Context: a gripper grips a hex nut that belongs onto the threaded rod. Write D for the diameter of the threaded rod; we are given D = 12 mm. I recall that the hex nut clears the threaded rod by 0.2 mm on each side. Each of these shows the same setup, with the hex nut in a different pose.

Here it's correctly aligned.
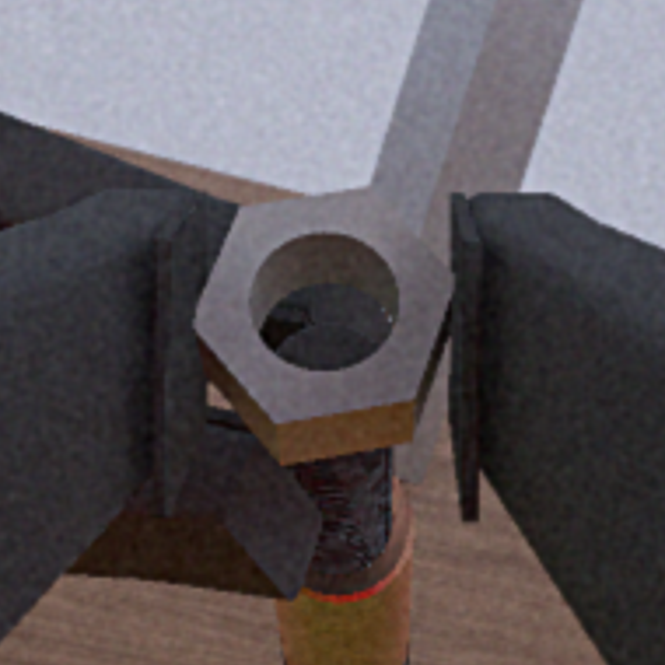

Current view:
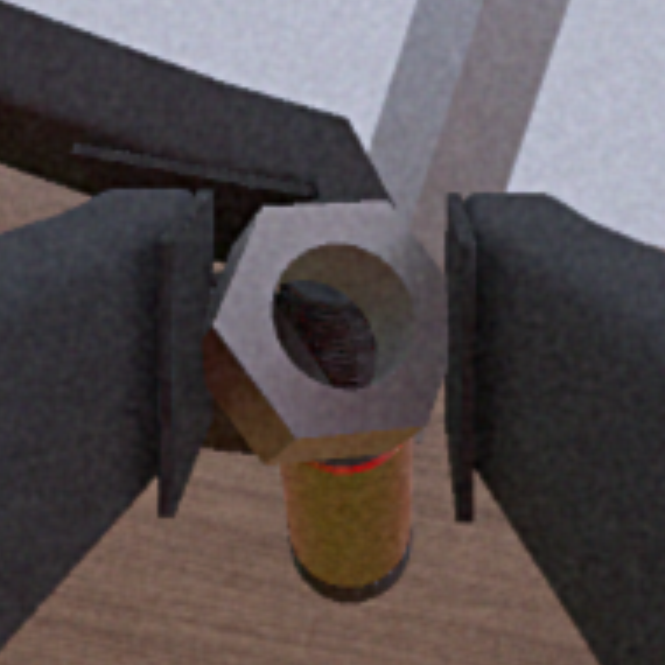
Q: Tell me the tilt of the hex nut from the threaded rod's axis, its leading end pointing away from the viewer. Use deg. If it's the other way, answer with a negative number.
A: 6
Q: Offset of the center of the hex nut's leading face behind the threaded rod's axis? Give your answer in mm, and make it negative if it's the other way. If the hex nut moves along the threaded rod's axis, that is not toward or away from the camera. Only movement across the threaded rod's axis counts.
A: -13.6

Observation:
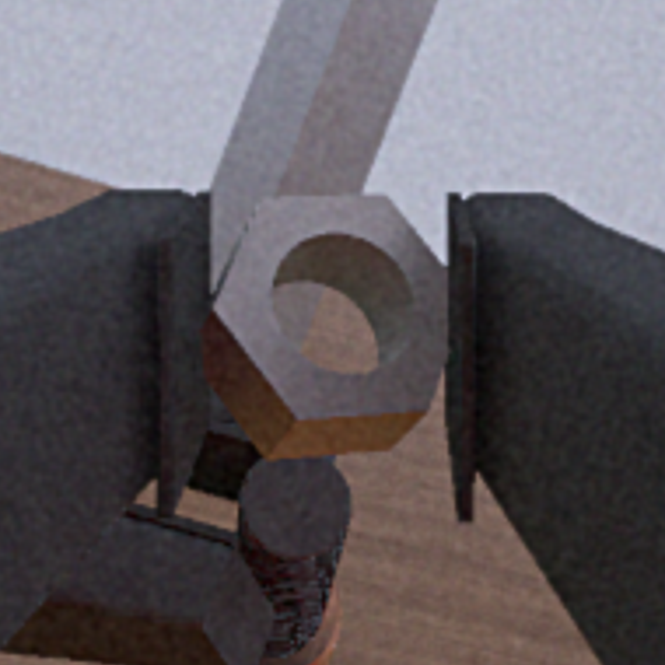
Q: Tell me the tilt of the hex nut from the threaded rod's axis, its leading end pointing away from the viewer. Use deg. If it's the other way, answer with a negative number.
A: -2
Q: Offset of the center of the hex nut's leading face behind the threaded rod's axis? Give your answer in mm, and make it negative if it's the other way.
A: 1.5

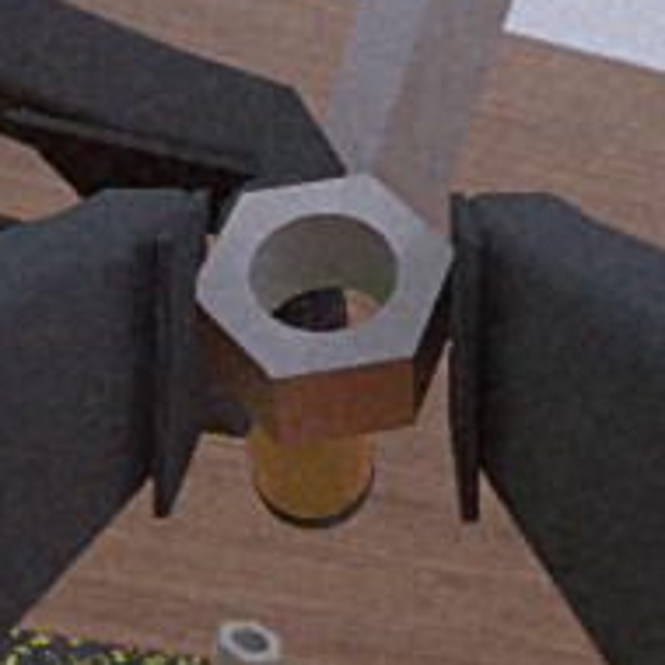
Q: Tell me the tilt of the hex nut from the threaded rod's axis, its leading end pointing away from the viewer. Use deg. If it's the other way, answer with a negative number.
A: -20
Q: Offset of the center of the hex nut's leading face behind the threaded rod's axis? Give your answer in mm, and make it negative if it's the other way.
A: -12.1

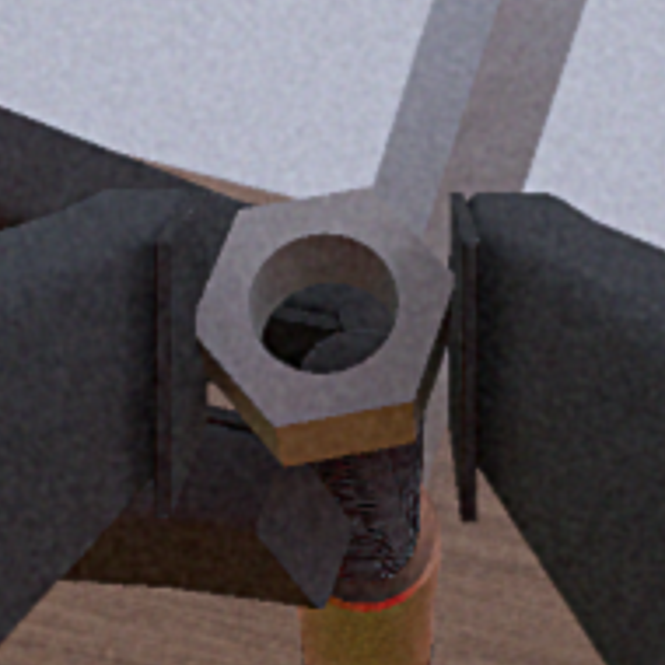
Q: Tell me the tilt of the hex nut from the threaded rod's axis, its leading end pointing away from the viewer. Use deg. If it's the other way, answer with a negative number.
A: 1
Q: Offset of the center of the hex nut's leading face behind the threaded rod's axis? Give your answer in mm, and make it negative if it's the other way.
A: 1.1

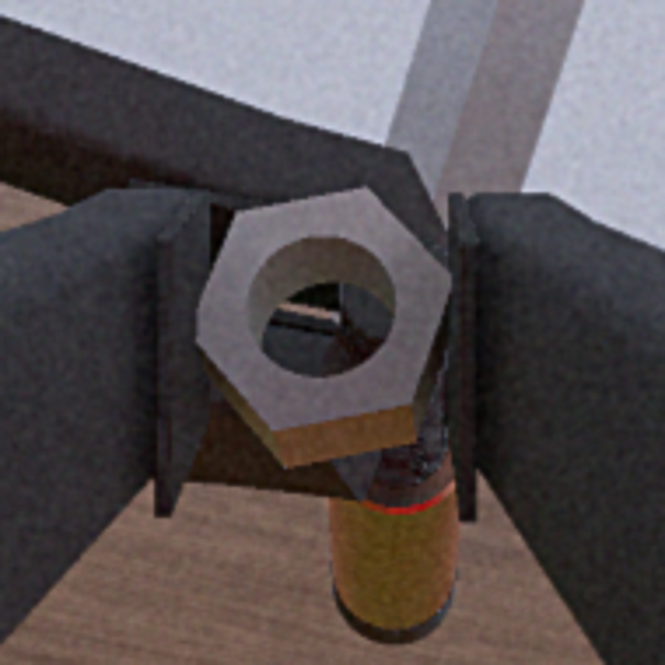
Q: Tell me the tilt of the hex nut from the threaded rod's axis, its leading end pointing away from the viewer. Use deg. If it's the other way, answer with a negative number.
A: 2
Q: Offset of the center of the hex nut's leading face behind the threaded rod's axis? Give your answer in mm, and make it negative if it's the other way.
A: -10.1

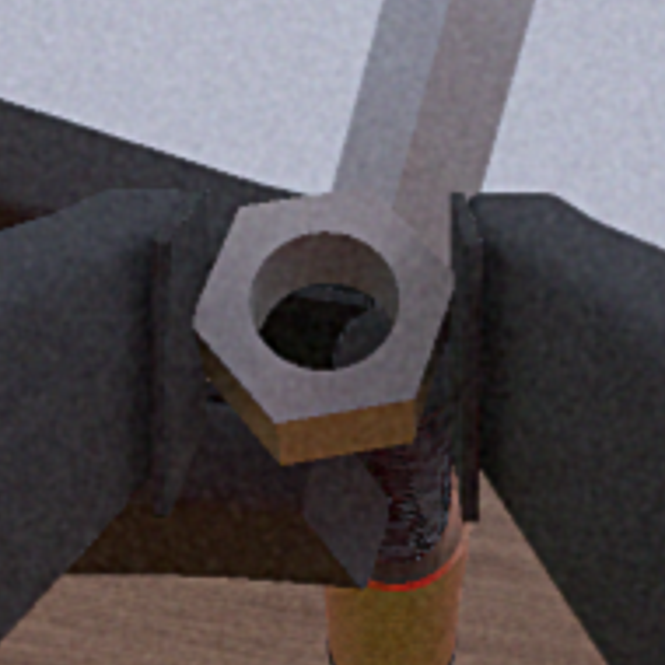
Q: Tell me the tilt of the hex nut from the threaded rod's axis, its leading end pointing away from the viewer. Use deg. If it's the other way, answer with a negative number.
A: 0
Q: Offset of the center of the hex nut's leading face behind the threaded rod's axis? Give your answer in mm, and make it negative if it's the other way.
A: -0.4

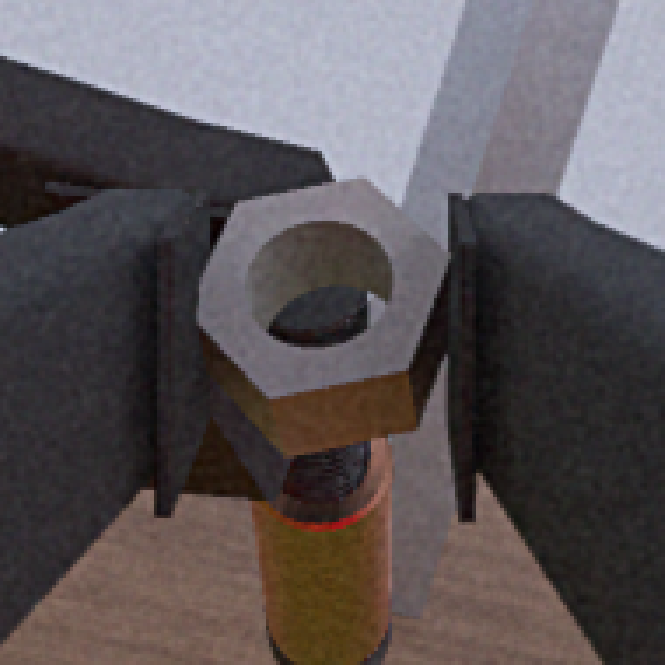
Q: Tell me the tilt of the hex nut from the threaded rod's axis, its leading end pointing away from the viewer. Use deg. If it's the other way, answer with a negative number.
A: -4
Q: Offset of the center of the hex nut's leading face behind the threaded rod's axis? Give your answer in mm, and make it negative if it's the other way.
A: -12.2
